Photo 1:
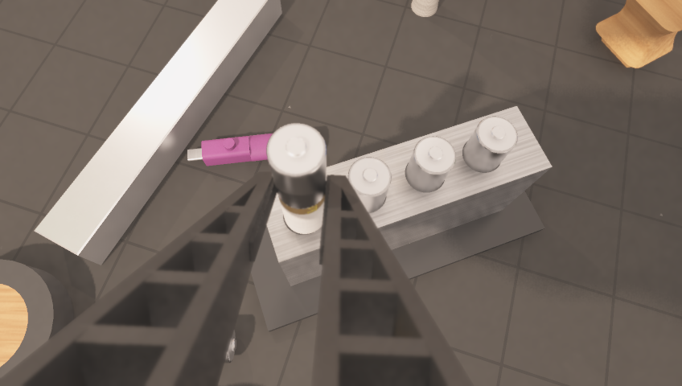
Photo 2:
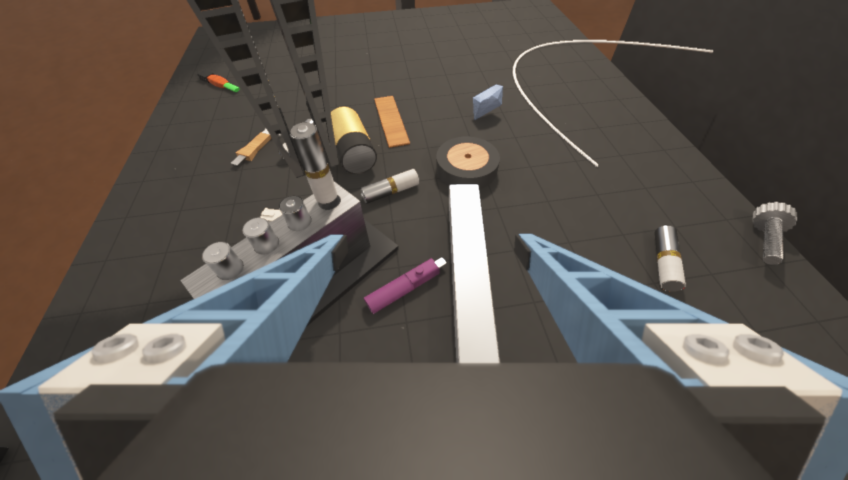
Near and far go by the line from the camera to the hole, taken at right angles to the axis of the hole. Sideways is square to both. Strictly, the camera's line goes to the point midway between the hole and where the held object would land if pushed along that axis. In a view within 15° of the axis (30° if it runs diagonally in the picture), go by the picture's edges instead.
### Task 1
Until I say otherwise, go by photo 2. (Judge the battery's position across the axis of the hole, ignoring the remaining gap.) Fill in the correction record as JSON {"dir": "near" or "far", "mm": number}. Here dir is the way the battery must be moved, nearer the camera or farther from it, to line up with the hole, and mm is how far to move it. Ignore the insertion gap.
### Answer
{"dir": "near", "mm": 1.3}
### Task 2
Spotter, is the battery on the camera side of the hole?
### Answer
No
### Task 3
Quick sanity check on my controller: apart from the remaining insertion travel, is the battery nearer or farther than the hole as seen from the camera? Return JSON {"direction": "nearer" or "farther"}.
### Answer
{"direction": "farther"}
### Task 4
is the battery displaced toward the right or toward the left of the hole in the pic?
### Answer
toward the left
